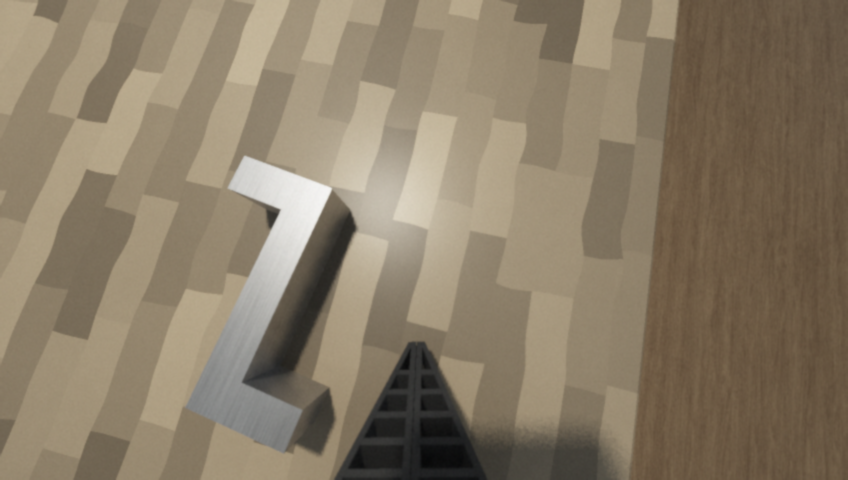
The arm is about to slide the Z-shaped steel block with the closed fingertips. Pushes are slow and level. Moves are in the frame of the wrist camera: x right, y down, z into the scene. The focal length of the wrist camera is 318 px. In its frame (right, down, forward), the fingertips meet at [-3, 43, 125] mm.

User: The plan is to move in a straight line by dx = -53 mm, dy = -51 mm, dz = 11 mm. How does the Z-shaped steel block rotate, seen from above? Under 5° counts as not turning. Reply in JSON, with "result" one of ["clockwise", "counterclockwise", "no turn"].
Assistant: {"result": "counterclockwise"}

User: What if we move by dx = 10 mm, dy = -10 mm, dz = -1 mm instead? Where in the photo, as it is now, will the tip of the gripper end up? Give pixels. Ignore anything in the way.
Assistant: [441, 325]

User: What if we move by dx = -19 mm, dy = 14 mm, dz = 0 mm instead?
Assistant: [368, 385]
